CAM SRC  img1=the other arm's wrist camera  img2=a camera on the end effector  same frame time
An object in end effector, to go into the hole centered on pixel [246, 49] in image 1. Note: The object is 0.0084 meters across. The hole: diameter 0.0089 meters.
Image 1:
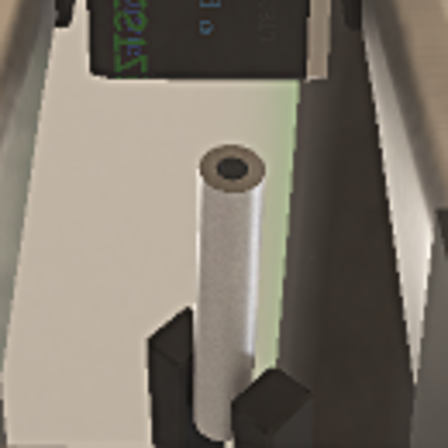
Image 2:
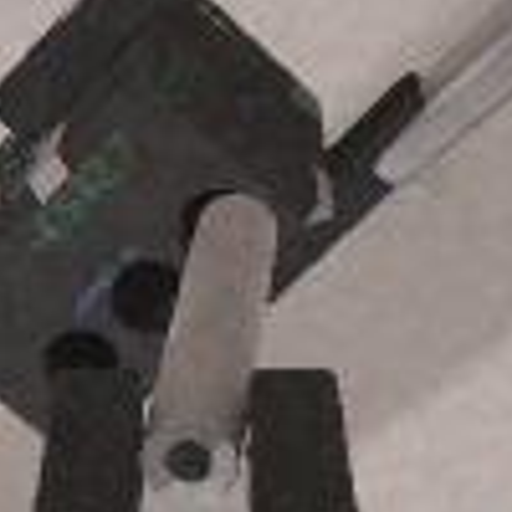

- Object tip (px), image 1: (232, 168)
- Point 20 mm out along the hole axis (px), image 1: (244, 177)
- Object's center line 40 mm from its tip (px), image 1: (223, 380)
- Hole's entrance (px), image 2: (219, 226)
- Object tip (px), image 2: (237, 232)
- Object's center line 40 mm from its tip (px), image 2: (198, 417)
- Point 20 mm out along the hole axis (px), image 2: (216, 294)
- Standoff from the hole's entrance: 14.5 mm
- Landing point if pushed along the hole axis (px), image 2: (237, 187)
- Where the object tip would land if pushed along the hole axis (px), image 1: (233, 71)
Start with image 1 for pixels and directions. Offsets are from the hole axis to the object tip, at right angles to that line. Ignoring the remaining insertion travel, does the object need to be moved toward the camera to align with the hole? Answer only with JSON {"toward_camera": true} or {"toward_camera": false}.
{"toward_camera": false}
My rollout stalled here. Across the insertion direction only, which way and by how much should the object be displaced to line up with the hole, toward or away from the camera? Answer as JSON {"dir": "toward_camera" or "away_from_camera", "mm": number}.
{"dir": "away_from_camera", "mm": 4.9}
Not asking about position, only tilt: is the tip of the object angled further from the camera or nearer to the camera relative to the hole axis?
Nearer
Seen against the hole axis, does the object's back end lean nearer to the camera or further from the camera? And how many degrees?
Further, 5.1°
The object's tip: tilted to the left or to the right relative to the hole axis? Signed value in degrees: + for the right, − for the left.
1.3
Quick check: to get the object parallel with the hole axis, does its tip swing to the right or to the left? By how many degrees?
Left, 1.3°
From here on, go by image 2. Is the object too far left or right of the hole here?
right
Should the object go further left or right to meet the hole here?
left
